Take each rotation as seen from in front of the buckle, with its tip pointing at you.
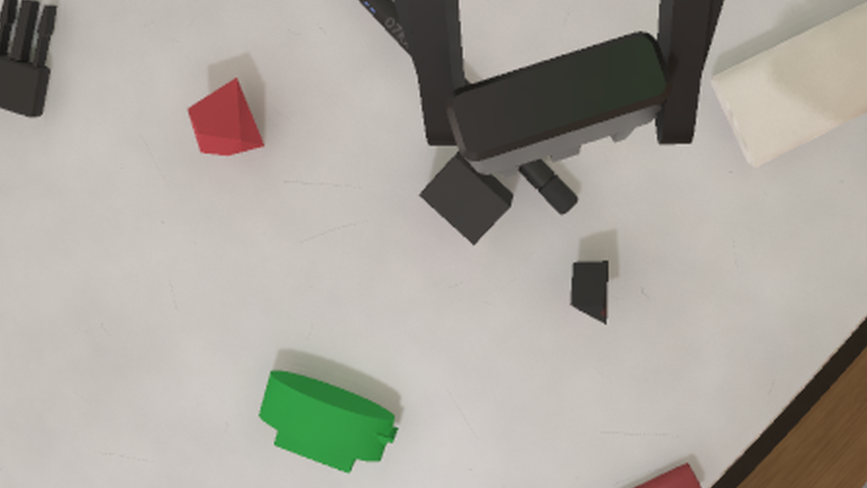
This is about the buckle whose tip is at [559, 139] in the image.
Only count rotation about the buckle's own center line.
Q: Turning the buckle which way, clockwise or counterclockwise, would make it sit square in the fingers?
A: Counterclockwise

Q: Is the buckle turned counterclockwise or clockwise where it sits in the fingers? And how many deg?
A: 18° clockwise
